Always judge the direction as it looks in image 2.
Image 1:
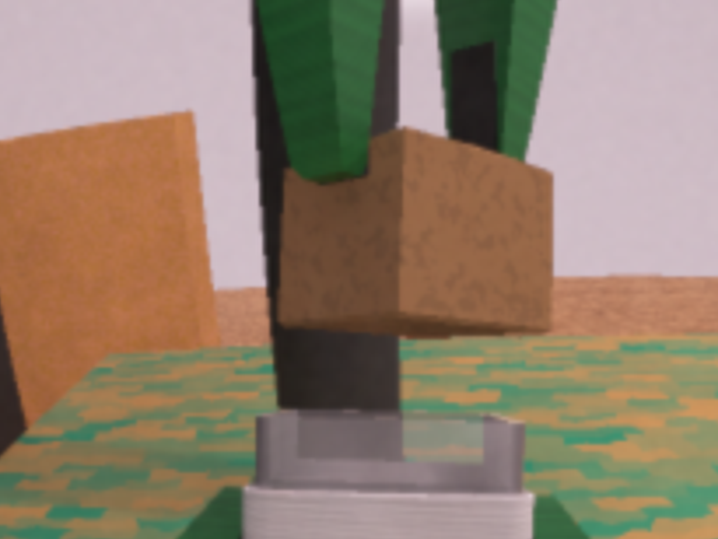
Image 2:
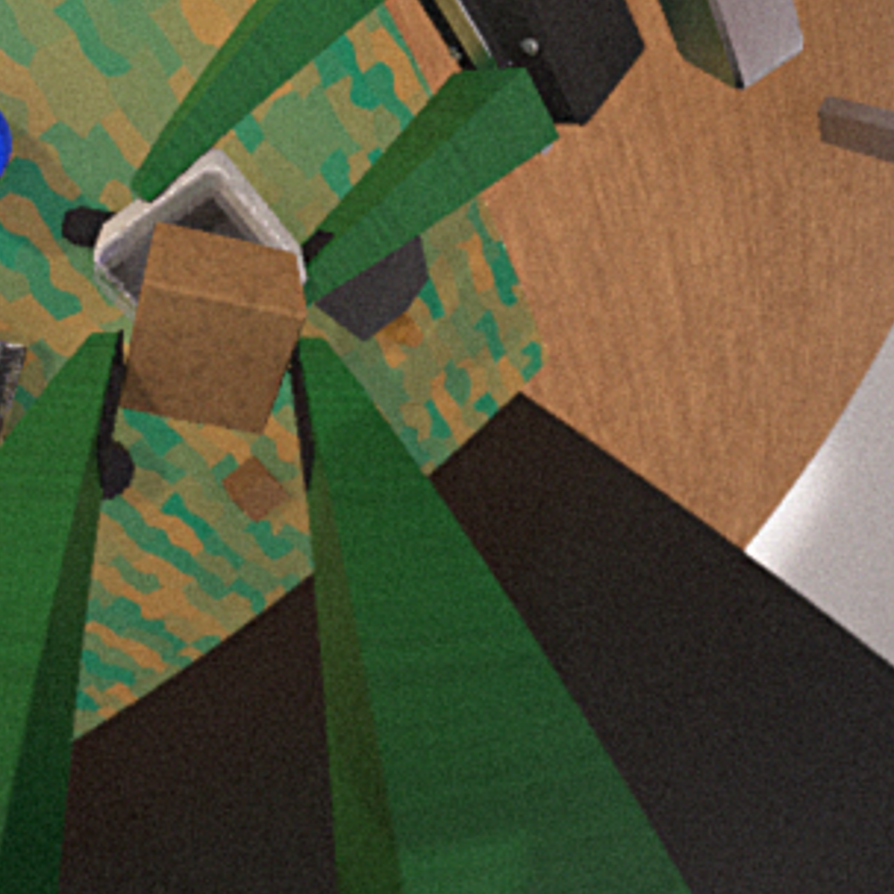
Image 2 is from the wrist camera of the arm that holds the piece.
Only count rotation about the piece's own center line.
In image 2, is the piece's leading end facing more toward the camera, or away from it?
away
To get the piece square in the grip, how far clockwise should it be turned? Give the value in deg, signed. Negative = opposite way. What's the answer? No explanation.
-12.4
